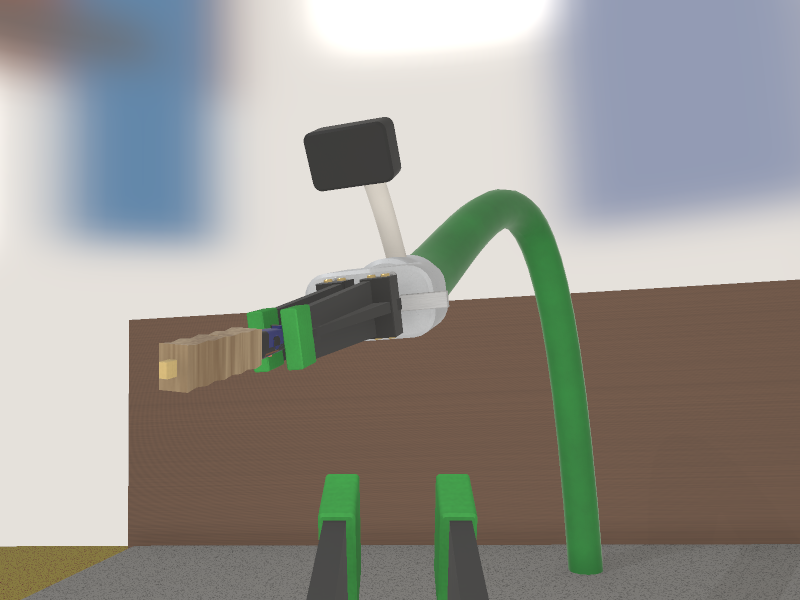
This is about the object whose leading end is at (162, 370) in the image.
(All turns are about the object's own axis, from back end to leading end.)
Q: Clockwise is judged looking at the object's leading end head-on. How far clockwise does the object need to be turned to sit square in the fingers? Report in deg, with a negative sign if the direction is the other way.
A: -8
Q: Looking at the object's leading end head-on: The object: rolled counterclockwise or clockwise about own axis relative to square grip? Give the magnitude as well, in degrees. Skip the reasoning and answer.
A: clockwise, 8°
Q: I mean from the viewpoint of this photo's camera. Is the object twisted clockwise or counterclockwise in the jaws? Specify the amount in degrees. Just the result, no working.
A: clockwise, 8°
